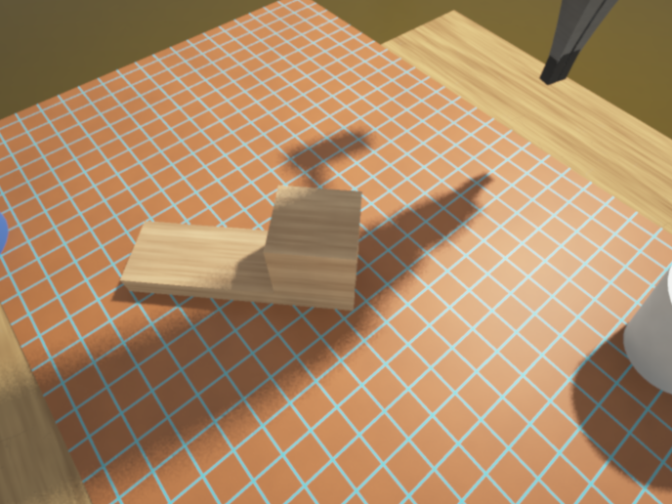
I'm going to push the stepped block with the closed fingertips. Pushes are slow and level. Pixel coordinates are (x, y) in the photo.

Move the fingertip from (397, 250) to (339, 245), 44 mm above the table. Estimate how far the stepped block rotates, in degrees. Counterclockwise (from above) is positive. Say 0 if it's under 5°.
0
